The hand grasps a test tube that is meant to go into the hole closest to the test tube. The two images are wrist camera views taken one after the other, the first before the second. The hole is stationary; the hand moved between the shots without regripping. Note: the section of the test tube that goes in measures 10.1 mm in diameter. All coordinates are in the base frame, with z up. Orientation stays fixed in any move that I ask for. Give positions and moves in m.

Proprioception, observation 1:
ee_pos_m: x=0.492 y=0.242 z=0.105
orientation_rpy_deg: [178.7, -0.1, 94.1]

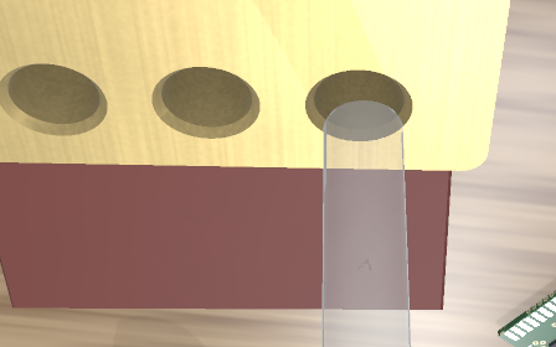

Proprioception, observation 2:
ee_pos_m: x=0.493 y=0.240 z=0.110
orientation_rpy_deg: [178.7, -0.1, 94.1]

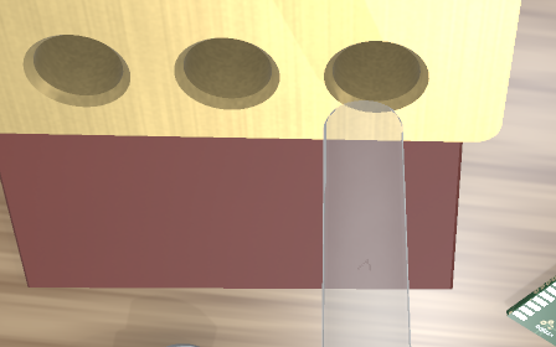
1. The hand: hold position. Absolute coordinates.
x=0.493 y=0.240 z=0.110
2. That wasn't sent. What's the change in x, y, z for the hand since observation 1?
x=0.001 y=-0.002 z=0.005
